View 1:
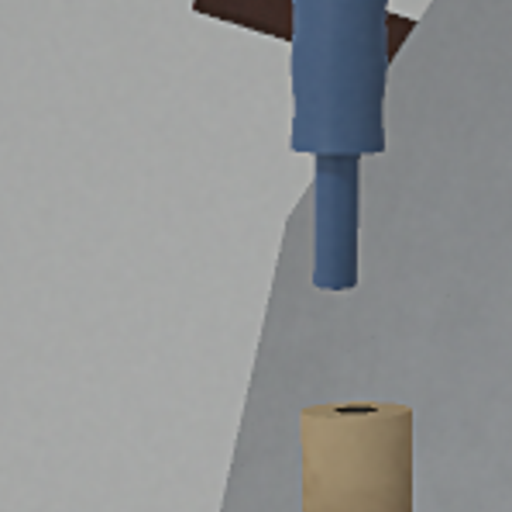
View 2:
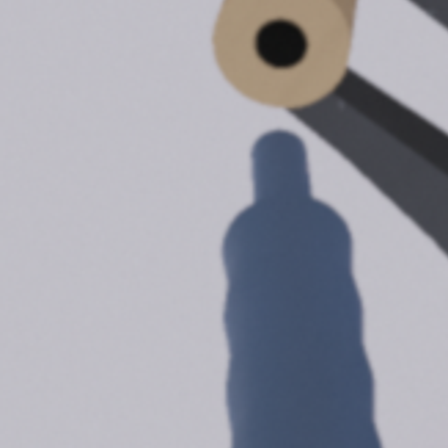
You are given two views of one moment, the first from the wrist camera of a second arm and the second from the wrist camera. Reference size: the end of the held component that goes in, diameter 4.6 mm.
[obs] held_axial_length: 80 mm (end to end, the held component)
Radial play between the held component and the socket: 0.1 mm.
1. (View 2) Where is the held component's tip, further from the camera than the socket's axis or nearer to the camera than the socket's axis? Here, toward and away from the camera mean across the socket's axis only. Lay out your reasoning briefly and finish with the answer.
View 2: leading end at [278, 152], socket at [281, 44]
View 1: leading end at [335, 285], socket at [355, 409]
Let g be the gap along the axis, d the offset away from view 2's camera, and s the offset to the right in view 2
s ≈ 1.9 mm
In view 2 it looks 8.5 mm out along the axis: 0.39 g + 0.92 d - 0.02 s = 8.5
In view 1 it looks 13.1 mm out along the axis: 0.99 g - 0.08 d - 0.13 s = 13.1
Solving: g = 13.8 mm, d = 3.4 mm
Answer: Further
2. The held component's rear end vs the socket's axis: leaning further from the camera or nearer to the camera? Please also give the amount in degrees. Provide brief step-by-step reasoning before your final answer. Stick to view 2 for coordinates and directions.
Leading end at [278, 152]
30 mm back along its center line: [300, 393]
If it were straight, that would be at [232, 361]
The difference has a component of 19.0 px further from the camera
At about 13.17 px/mm, that's 19.0 / 13.17 = 1.4 mm
Its rear end leans asin(1.4 / 30) = 3° that way, so its leading end points nearer to the camera
Answer: Further, 3 degrees
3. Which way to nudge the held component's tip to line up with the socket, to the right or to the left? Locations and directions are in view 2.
Left
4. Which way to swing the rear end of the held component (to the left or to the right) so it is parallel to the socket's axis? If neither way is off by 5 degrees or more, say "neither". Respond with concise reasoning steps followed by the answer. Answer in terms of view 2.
Leading end at [278, 152]
30 mm back along its center line: [300, 393]
If it were straight, that would be at [232, 361]
The difference has a component of 73.8 px to the right
At about 15.67 px/mm, that's 73.8 / 15.67 = 4.7 mm
Its rear end leans asin(4.7 / 30) = 9° that way, so its leading end points to the left
Answer: Left
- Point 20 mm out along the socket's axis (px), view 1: [353, 224]
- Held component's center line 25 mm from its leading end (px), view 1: [339, 30]
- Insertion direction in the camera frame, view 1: [0.02, 0.97, 0.23]
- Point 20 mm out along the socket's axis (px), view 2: [256, 142]
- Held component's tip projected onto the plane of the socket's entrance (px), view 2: [293, 84]
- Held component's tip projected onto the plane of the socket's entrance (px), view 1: [337, 414]
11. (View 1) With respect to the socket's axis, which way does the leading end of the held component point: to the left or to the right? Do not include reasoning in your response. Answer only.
Left
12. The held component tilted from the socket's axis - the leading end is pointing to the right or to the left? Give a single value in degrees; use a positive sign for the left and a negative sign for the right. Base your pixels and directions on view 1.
2
